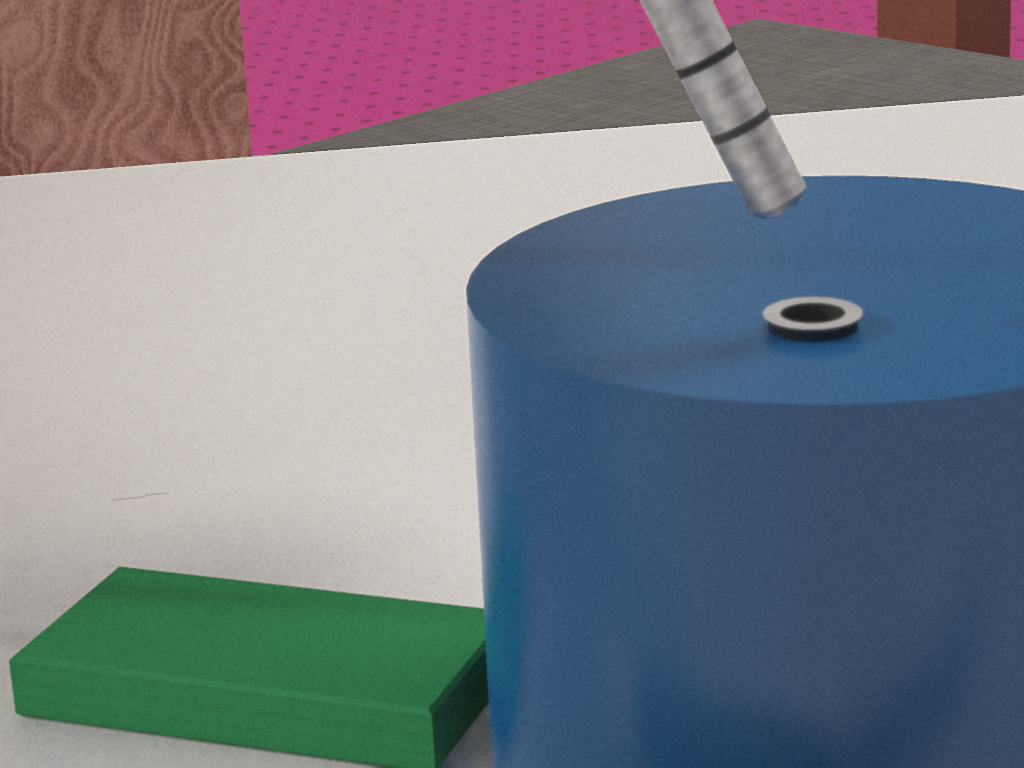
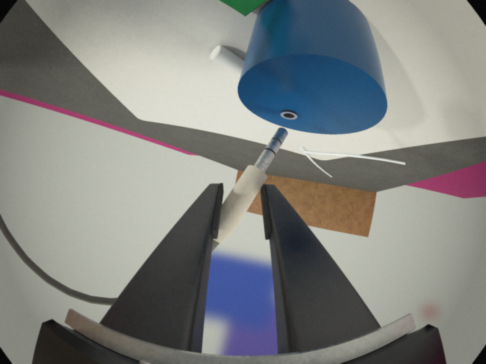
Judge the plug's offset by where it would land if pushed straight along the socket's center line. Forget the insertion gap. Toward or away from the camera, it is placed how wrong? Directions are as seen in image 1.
Too far away from the camera
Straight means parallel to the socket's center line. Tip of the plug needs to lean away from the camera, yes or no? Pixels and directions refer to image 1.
Yes
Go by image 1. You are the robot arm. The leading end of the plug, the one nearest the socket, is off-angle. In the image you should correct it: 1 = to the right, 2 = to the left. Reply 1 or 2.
2
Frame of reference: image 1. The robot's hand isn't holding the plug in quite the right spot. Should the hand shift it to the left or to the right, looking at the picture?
It should shift it to the right.
